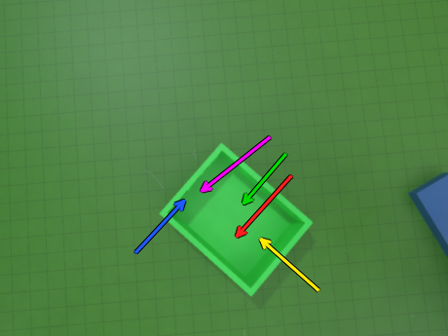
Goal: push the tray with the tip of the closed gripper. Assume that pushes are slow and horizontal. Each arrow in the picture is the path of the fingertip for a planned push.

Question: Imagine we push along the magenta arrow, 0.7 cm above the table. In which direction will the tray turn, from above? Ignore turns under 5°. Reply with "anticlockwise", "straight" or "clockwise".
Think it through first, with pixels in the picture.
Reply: The push goes from (269, 137) to (202, 190).
In the picture, it goes mostly left.
The center of mass is at (233, 215).
The push's line passes above the center of mass.
Pushing left, above the center of mass, turns it counterclockwise.
Answer: anticlockwise
